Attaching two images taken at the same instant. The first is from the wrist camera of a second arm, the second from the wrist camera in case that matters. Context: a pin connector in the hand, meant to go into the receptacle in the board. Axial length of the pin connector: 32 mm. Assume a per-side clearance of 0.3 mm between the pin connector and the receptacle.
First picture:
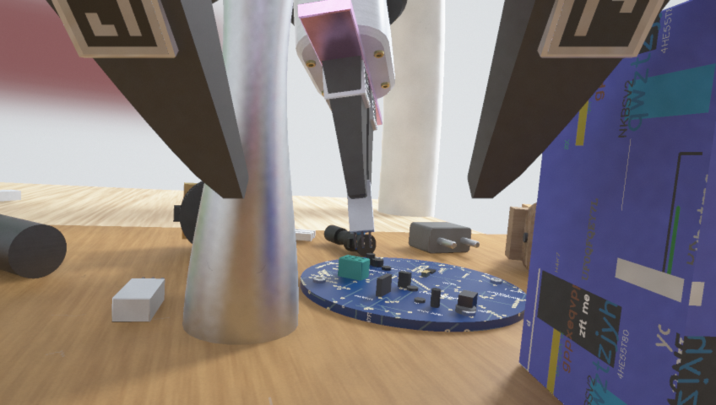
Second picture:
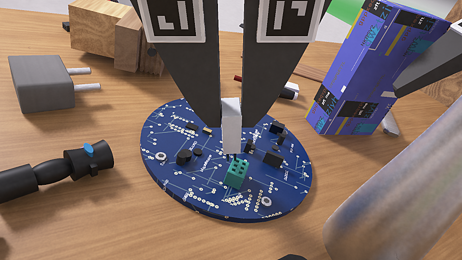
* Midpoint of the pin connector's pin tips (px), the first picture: (363, 248)
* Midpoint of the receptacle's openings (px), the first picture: (354, 258)
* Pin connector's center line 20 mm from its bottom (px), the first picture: (360, 206)
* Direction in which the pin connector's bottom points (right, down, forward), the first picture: [0.07, 0.98, -0.20]
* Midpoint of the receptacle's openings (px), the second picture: (239, 166)
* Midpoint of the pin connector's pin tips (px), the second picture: (230, 154)
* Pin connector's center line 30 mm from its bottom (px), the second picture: (230, 110)
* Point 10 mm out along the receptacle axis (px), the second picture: (245, 151)
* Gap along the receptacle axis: 4.1 mm
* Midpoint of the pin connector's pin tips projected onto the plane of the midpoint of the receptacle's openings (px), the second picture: (228, 160)
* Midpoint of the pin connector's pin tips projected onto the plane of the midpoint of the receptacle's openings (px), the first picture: (362, 256)
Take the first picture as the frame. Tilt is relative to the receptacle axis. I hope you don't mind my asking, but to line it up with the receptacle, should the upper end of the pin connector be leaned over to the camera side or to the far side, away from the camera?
Camera side
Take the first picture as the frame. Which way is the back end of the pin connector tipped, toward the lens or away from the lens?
Away from the lens
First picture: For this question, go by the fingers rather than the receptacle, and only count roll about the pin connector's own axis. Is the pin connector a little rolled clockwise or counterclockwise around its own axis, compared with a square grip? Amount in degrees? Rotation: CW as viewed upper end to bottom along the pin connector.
Counterclockwise, 4.0°
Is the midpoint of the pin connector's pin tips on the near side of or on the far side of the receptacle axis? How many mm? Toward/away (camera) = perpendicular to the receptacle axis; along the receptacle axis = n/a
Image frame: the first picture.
Far side, 4.8 mm
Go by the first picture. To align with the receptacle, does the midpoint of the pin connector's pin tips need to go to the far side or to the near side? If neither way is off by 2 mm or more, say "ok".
Near side
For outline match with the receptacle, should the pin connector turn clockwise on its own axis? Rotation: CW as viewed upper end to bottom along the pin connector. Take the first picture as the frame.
Yes
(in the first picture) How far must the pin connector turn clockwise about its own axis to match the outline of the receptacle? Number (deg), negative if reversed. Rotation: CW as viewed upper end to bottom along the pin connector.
22.4
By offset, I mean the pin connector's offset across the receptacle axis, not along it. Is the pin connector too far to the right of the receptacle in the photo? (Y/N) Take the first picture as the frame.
Y
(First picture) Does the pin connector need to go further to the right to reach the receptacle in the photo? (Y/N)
N
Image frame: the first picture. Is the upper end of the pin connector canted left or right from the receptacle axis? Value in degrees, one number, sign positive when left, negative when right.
8.5
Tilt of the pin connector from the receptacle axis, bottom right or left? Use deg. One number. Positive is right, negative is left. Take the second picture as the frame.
11.7
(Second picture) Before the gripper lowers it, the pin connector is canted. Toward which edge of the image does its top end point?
Left
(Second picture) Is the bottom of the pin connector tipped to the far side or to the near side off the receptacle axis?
Far side
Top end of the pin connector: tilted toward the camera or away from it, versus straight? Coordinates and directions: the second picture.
Toward
